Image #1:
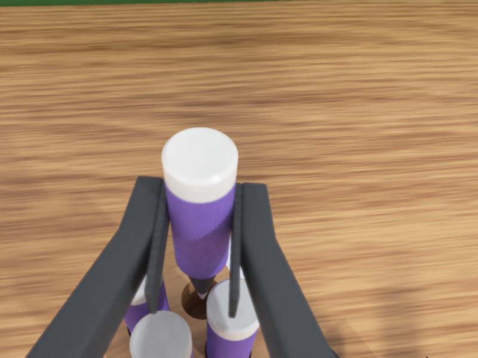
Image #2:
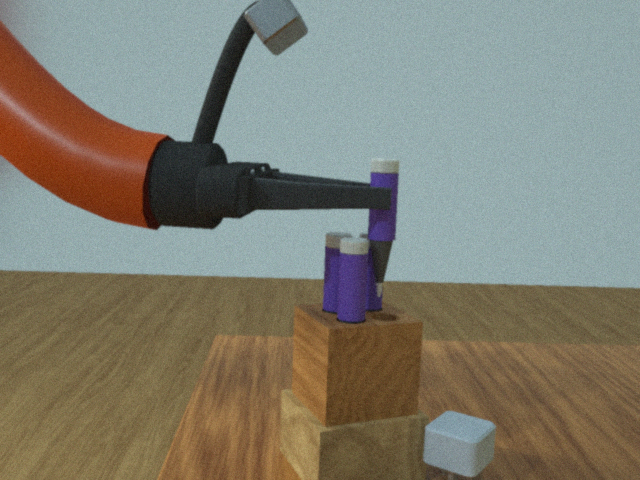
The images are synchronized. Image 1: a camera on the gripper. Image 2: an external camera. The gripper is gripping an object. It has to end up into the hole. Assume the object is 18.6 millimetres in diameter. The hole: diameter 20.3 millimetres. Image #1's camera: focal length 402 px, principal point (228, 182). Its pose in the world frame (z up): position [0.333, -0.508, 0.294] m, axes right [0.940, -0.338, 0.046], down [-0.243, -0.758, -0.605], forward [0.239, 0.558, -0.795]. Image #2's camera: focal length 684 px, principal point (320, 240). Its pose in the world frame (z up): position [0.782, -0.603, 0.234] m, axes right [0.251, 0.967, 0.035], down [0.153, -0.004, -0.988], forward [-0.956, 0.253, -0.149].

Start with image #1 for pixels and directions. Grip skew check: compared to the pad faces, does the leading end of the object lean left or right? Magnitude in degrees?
right, 1°
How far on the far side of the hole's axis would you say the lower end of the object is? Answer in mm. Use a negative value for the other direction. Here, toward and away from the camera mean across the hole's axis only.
-5
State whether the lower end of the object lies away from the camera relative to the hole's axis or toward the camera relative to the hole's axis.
toward
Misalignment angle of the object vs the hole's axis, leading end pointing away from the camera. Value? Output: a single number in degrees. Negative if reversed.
0
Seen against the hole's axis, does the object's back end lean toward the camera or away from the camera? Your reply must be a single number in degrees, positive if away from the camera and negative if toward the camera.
0
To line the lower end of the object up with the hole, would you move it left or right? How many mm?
0 mm
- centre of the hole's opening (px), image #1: (202, 297)
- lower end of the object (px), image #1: (202, 297)
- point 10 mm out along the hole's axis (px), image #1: (202, 289)
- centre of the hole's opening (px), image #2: (385, 317)
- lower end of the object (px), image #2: (378, 296)
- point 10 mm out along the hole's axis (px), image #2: (385, 303)
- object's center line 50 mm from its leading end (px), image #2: (382, 224)
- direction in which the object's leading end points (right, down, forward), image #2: [-0.04, 0.99, 0.15]
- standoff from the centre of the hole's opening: 14 mm
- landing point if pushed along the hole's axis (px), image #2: (377, 316)
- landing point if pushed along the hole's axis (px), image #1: (202, 308)
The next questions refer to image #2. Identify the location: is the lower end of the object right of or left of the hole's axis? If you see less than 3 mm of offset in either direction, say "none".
left
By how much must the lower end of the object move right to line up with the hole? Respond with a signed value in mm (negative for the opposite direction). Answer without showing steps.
+5
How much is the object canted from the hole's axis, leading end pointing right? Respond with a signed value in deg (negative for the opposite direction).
0
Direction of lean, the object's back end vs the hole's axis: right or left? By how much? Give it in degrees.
0°
